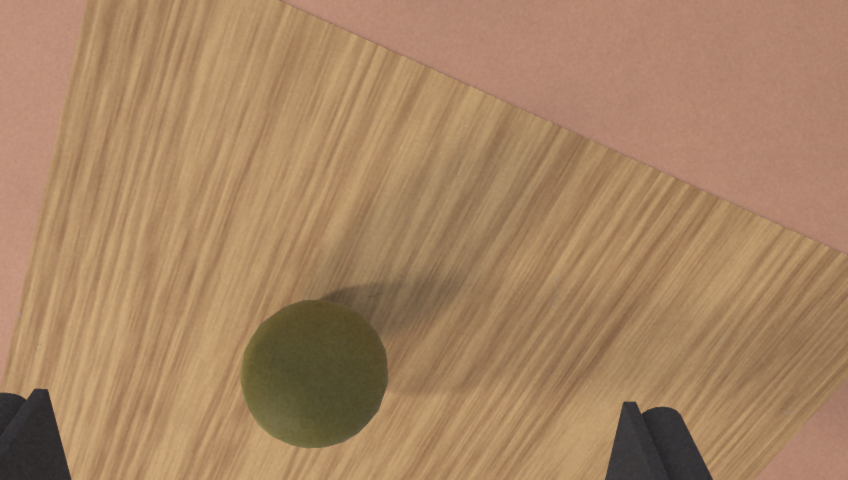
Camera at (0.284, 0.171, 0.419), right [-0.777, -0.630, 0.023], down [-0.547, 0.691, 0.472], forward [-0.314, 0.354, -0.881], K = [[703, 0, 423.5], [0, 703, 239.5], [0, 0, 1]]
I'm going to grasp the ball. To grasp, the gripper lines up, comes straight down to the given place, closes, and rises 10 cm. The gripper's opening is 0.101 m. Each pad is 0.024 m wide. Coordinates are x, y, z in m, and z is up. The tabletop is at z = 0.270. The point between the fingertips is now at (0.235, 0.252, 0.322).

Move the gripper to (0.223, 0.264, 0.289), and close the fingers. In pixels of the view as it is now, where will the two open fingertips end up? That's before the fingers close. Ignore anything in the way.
(149, 389) and (573, 398)

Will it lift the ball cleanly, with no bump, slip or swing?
Yes.

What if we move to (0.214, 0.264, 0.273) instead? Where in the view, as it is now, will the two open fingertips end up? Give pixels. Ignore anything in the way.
(199, 366) and (585, 375)
